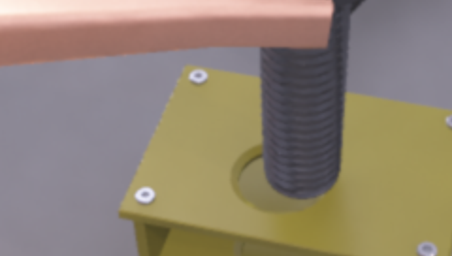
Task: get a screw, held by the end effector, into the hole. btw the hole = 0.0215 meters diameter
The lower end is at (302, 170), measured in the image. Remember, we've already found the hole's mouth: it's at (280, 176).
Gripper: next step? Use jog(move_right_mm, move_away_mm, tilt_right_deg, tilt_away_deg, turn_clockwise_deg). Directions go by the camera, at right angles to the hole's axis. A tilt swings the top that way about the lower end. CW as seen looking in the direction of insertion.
jog(-5.6, -1.3, 0, 7, 0)
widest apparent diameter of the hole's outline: 84 px
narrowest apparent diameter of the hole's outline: 61 px
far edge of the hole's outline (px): (280, 146)
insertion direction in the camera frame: [0.01, 0.63, 0.77]
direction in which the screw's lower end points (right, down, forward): [0.01, 0.54, 0.84]
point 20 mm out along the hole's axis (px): (280, 119)
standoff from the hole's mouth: 1 mm
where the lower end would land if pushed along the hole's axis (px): (302, 173)
